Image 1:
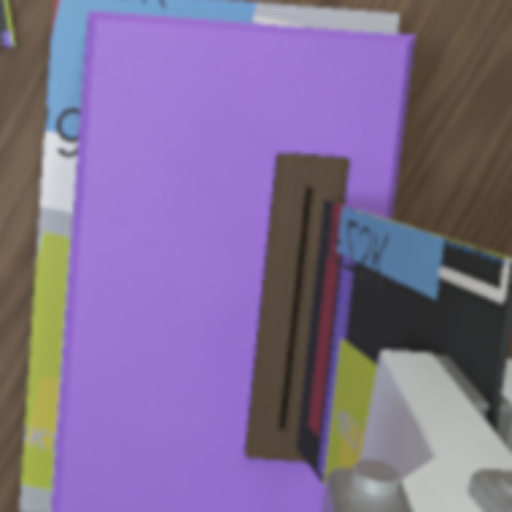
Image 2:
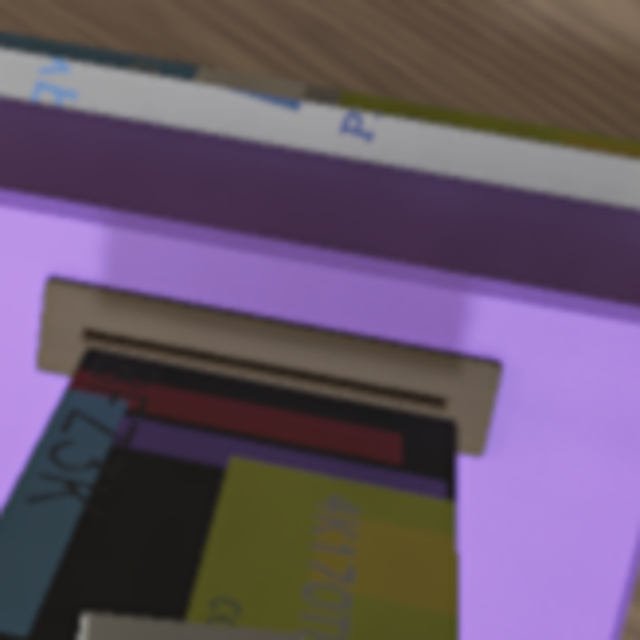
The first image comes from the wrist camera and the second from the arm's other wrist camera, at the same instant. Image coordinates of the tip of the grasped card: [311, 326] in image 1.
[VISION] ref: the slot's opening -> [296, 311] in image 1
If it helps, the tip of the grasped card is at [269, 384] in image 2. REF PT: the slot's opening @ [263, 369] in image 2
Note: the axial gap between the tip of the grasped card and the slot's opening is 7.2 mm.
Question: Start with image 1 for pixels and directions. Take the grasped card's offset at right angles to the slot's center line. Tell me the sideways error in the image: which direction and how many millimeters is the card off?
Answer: Right, 2 mm

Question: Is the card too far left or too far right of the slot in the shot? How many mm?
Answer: Right, 2 mm

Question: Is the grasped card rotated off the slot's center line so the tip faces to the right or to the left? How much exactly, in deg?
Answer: 2° left

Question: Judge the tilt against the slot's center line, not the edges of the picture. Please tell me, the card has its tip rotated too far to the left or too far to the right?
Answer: Too far to the left.

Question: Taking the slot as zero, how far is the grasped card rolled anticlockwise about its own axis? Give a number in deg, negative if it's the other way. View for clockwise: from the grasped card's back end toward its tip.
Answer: 0

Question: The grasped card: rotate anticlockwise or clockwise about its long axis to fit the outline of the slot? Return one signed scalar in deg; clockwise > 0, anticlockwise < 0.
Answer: 0

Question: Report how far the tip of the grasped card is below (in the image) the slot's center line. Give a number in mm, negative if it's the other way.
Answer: +2

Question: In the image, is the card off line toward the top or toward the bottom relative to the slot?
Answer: Toward the bottom

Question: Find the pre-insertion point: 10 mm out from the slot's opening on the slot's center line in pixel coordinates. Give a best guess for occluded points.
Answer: [306, 321]

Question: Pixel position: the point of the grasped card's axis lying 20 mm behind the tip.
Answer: [338, 348]

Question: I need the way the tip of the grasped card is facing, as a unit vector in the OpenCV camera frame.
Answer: [-0.03, -0.16, 0.99]

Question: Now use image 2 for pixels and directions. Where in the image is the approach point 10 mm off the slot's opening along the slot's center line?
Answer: [255, 403]

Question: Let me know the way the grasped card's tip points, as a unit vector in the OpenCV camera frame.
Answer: [0.15, -0.27, 0.95]

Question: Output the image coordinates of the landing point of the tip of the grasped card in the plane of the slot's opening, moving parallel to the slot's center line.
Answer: [274, 360]

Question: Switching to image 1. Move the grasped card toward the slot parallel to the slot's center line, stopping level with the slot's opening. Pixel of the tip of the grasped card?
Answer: [303, 319]

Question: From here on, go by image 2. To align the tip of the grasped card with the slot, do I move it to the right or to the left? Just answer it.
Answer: left
